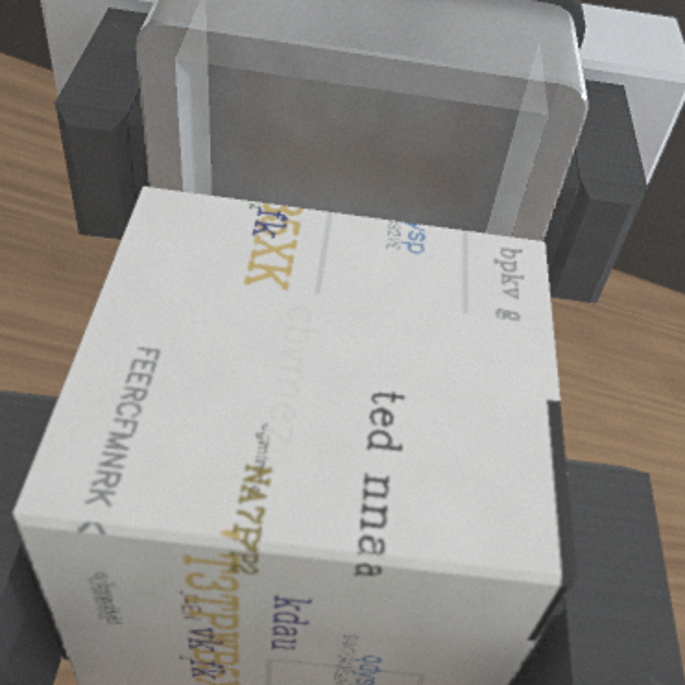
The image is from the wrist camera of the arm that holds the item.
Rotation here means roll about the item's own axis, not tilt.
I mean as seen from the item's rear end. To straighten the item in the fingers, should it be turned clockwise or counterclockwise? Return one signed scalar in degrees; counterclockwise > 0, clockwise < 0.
0
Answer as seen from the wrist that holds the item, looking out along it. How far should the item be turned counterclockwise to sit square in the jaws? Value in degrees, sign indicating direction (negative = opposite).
0
